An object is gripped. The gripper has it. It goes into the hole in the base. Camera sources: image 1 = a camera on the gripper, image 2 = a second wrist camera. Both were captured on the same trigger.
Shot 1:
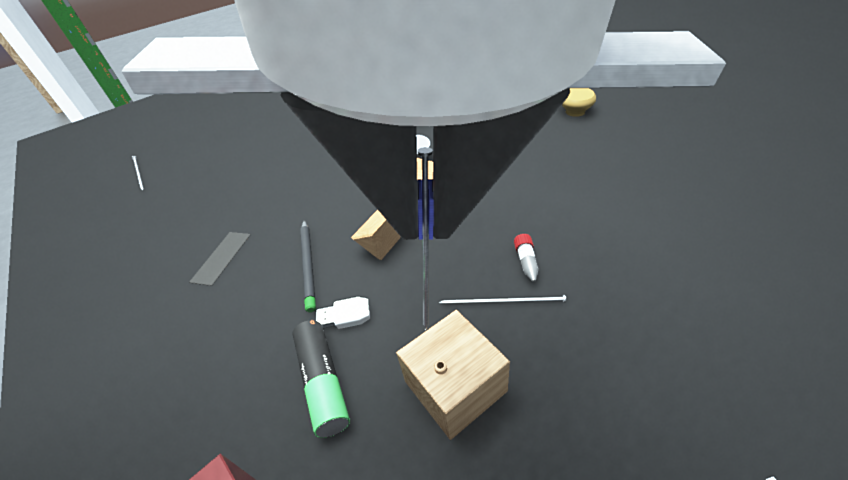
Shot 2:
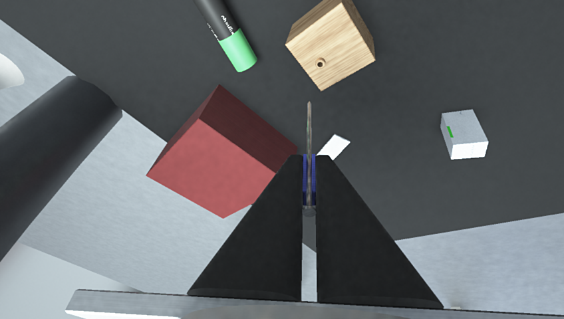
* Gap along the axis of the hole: 35.8 mm

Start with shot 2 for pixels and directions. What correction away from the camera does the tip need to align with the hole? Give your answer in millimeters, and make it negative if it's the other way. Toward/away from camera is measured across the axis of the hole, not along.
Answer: -3.2

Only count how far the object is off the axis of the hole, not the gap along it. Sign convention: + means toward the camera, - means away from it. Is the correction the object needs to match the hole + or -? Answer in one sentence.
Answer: The correction is +.
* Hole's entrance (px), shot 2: (320,64)
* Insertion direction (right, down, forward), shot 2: [0.17, -0.73, 0.66]
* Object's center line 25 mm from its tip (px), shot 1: (425,284)

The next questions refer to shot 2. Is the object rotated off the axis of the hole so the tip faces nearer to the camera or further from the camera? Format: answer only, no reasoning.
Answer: Further

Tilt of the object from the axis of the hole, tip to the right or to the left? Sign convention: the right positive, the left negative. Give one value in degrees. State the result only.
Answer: -5
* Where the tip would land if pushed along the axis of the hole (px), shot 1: (434,371)
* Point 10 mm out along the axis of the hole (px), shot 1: (438,354)
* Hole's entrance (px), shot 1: (440,365)
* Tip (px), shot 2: (309,101)
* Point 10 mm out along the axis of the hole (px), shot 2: (318,72)
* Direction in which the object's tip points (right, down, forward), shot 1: [0.01, 0.81, 0.59]
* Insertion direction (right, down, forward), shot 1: [0.11, 0.71, 0.70]
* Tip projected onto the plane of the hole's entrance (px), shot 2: (315,68)

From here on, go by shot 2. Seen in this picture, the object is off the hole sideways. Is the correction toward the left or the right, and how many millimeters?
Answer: Toward the right, 2.6 mm

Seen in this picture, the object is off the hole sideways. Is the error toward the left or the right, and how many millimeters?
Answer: Toward the left, 2.6 mm
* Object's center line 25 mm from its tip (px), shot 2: (309,125)
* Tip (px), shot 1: (426,329)

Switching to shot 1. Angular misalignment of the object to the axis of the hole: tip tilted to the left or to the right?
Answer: Left

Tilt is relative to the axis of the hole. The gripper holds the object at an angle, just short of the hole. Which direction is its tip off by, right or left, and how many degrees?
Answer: Left, 7 degrees
